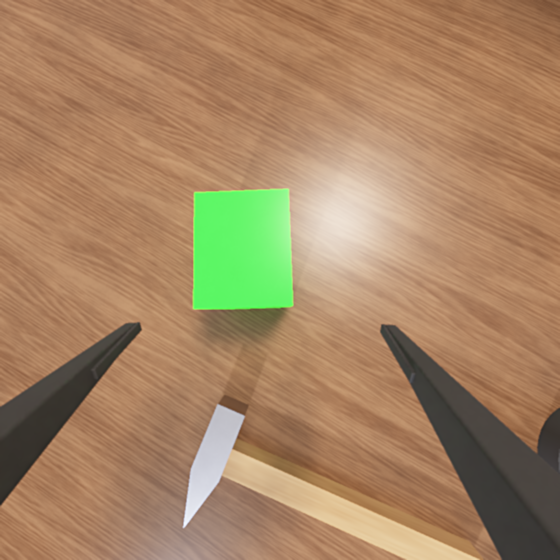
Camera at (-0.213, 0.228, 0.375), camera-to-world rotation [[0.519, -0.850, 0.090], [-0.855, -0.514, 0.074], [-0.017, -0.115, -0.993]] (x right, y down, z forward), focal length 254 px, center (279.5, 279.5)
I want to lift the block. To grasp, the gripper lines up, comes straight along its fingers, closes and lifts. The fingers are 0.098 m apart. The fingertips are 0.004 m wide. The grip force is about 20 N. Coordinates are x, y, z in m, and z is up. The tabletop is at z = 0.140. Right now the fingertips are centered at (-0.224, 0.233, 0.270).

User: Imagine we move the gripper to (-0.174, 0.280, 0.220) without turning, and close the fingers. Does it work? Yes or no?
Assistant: Yes

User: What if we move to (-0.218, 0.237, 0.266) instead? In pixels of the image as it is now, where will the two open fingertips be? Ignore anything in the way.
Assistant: (147, 308) and (376, 309)

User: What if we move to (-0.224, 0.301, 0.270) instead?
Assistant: (13, 243) and (239, 243)

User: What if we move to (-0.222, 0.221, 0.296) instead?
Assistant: (129, 348) and (451, 351)
